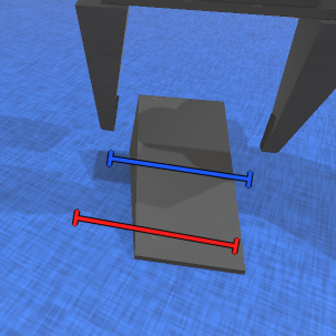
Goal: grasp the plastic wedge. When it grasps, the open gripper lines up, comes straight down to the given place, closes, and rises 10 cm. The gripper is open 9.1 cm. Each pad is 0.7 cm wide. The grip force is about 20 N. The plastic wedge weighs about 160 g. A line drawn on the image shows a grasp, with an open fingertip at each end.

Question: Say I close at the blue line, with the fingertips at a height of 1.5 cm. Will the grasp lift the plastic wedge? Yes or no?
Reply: Yes
